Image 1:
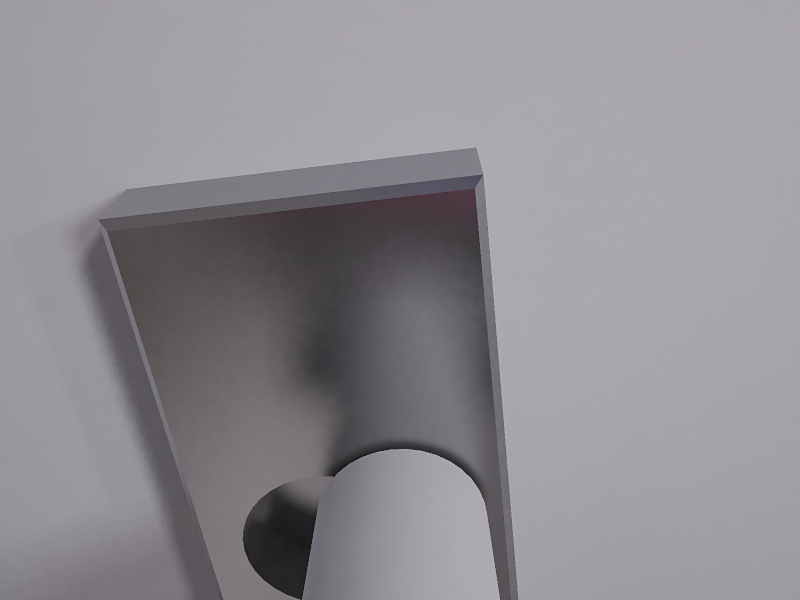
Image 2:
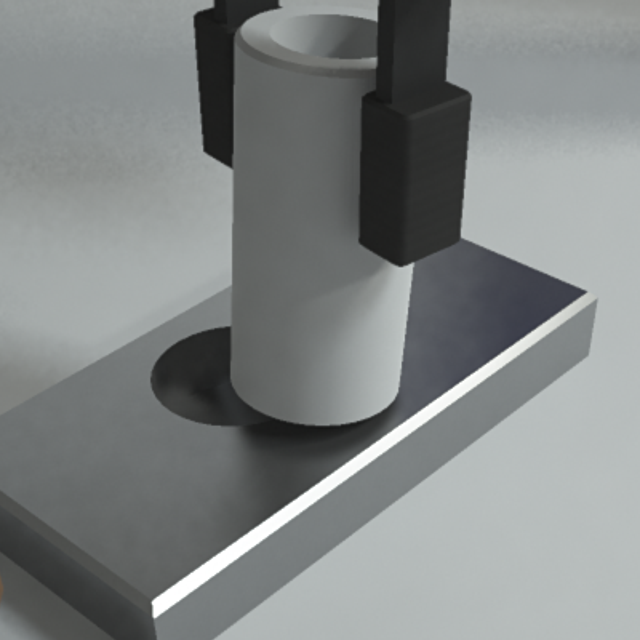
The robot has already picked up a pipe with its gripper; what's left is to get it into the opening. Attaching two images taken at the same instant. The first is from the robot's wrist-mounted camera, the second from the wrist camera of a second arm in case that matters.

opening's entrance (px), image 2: (236, 373)
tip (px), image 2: (315, 377)
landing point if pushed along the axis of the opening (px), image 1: (402, 511)
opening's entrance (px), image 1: (328, 543)
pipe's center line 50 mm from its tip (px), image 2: (333, 88)
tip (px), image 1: (401, 522)
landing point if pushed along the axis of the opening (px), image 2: (315, 390)
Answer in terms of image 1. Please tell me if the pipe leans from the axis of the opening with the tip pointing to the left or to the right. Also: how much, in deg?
0°
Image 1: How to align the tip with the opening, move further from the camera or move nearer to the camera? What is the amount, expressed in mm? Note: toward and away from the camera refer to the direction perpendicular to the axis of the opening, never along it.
further, 8.5 mm
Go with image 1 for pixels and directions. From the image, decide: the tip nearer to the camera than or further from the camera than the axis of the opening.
nearer
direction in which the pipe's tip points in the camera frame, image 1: [0.00, -0.36, 0.93]
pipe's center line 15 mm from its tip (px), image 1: (401, 582)
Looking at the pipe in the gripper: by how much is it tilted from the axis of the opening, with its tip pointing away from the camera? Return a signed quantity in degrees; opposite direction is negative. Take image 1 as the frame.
6
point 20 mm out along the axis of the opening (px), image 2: (227, 275)
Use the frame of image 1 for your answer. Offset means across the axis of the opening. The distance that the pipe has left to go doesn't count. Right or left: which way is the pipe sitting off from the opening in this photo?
right
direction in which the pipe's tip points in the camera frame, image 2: [-0.06, 0.75, 0.66]
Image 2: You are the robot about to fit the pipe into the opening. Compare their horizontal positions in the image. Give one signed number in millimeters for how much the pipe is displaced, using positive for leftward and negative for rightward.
-14.0 mm
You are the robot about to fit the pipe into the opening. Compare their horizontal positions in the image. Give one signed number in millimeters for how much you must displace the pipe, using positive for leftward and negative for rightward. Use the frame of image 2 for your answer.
+14.0 mm
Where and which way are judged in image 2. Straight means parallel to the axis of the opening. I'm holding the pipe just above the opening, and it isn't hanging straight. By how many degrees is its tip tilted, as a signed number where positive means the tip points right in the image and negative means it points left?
-5°
